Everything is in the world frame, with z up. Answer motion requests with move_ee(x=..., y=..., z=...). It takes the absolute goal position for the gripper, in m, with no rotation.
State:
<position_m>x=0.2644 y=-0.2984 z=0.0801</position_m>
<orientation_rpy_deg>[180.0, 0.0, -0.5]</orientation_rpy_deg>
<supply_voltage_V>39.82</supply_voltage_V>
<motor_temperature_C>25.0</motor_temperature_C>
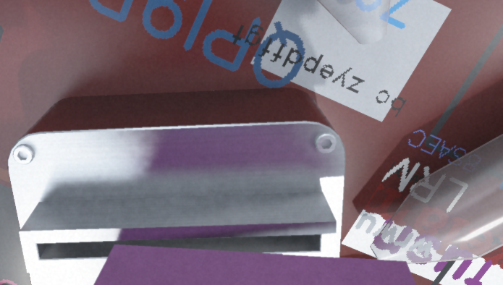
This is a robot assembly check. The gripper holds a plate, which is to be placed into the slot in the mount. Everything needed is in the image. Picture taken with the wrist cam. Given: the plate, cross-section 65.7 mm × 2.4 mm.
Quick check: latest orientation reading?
[180.0, 0.0, -0.5]
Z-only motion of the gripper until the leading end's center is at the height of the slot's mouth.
move_ee(x=0.2644, y=-0.2984, z=0.0757)
